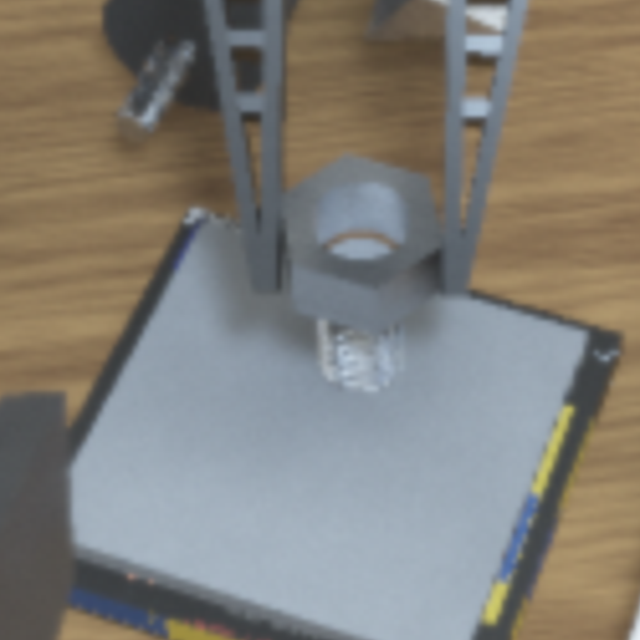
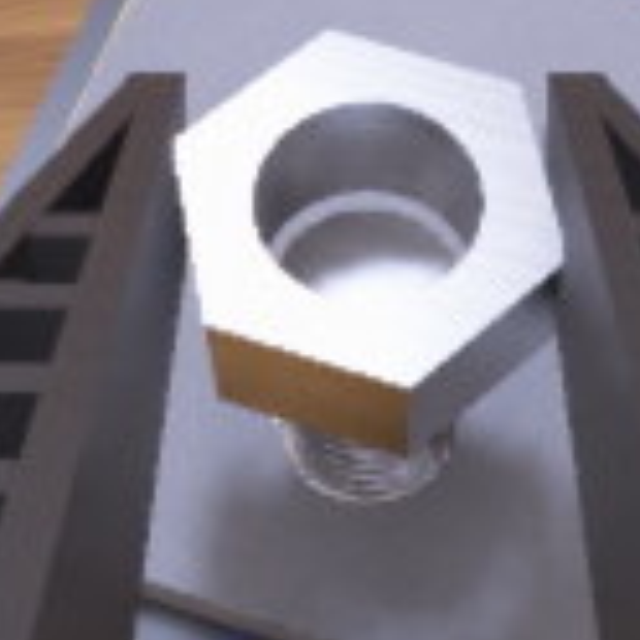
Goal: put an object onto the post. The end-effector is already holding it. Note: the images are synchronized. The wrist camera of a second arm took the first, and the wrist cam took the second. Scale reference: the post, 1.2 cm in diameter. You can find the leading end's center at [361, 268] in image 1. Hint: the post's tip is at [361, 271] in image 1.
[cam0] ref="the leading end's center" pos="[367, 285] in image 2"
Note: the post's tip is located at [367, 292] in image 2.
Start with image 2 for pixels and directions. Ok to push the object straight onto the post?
Yes. It's lined up and straight, so guide it straight on.
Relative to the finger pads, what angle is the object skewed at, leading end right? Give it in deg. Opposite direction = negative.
0
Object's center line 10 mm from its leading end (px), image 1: [361, 220]
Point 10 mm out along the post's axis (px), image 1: [361, 223]
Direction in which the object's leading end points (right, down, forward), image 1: [-0.02, 0.61, 0.79]
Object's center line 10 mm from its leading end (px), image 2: [367, 201]
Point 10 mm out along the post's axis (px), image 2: [367, 209]
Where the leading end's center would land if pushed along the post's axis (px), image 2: [367, 291]
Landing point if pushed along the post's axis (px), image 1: [361, 271]
